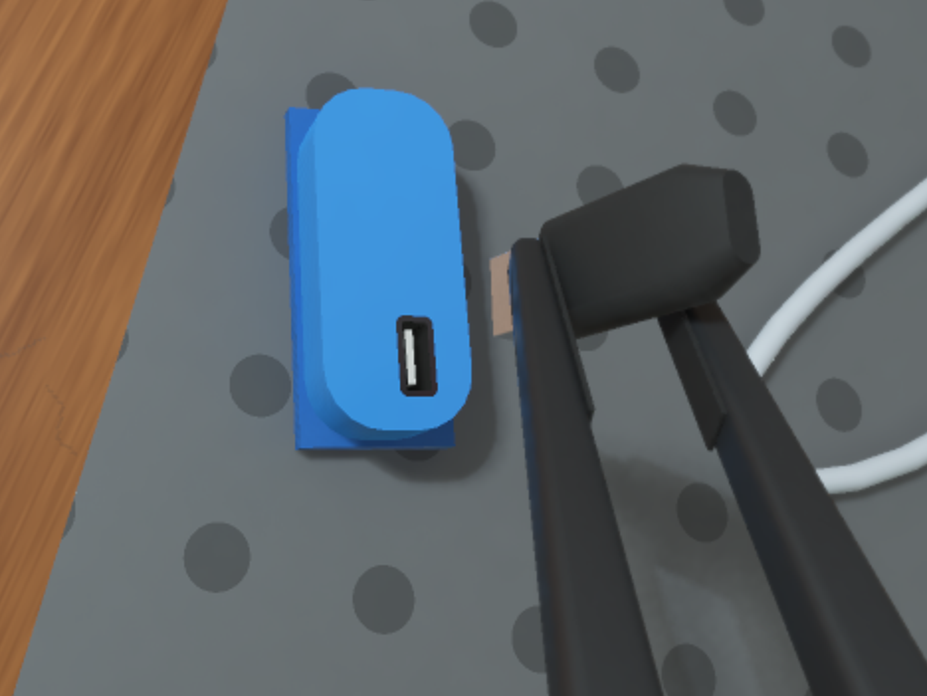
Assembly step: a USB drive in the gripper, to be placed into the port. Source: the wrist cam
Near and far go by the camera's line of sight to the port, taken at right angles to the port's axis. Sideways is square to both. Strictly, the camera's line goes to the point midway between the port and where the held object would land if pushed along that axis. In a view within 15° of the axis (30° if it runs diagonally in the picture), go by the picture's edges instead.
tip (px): (502, 299)
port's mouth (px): (416, 355)
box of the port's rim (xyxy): [401, 321, 431, 390]
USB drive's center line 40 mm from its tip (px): (733, 218)
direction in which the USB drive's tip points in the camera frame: [-0.52, 0.27, 0.81]
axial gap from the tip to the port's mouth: 32.0 mm
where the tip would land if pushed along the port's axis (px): (424, 346)

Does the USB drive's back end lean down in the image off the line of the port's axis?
yes

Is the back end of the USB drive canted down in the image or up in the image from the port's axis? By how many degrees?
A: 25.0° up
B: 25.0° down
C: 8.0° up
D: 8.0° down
D

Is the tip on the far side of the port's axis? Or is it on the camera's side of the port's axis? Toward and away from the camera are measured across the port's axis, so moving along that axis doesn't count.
far side

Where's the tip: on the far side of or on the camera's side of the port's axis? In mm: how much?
far side, 2.2 mm

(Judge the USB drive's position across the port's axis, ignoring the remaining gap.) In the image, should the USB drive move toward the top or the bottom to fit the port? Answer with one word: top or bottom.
bottom

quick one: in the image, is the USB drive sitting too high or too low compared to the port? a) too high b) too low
a

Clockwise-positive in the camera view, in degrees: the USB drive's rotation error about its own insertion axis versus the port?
3.7°

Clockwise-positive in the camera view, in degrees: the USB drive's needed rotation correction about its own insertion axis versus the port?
-3.7°

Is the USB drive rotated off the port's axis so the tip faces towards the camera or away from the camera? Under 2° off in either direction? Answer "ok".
towards

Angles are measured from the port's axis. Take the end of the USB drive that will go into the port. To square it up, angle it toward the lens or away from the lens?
Away from the lens
